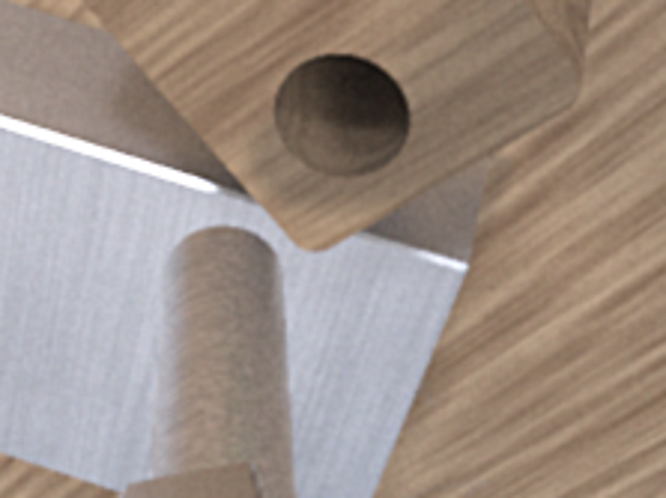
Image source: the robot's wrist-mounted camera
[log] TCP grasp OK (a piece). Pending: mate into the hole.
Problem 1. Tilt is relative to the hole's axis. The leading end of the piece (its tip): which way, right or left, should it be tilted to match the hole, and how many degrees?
Right, 11.6°

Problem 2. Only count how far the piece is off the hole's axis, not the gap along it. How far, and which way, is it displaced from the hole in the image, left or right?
6 mm left

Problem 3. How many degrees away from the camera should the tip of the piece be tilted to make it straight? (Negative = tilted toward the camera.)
-7.6°

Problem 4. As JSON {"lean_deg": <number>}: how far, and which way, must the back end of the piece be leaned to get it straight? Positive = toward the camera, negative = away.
{"lean_deg": -7.6}

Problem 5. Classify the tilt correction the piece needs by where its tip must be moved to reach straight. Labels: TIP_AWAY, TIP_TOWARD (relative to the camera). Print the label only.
TIP_TOWARD

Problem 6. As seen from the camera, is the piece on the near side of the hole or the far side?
far

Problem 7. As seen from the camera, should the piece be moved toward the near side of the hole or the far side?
near
